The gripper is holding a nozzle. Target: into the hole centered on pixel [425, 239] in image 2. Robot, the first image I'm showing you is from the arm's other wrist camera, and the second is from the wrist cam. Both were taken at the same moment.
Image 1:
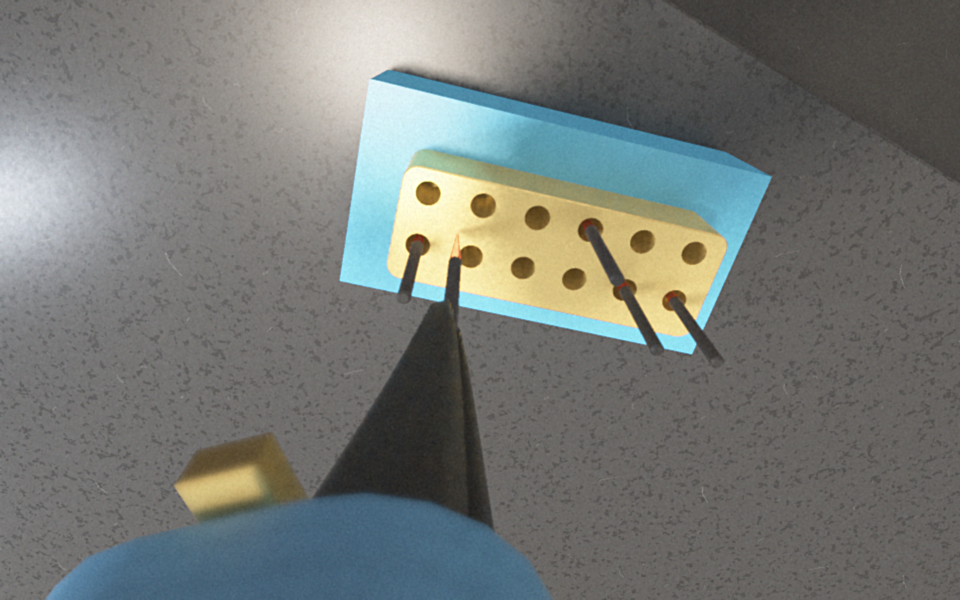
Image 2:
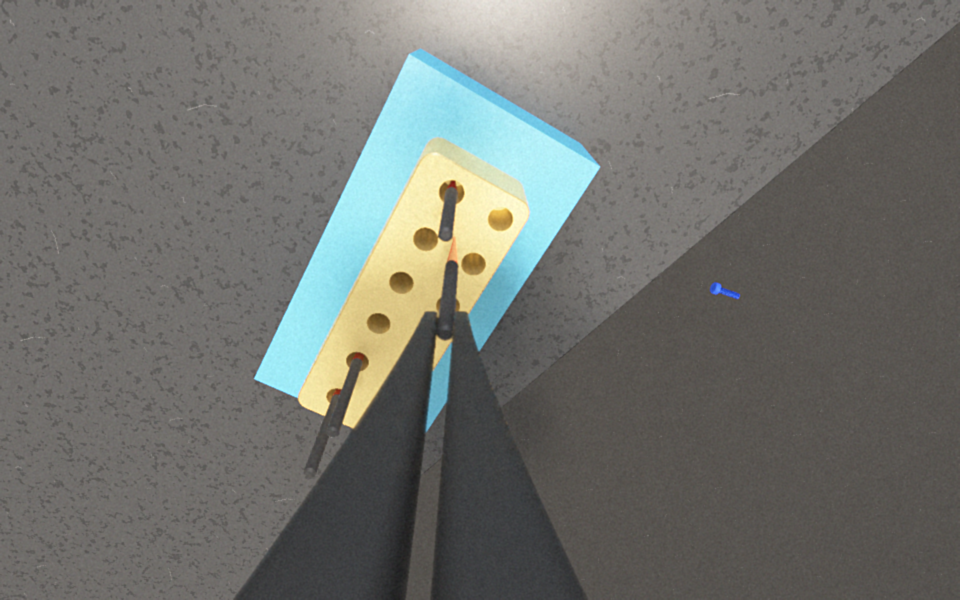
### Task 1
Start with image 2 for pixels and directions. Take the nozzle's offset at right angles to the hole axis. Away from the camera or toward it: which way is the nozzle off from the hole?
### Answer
toward
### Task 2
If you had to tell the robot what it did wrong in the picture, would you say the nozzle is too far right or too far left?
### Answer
I'd say it's too far right.
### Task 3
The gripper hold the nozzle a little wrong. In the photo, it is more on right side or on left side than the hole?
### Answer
Right side
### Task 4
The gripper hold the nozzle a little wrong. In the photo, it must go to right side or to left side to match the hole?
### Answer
Left side
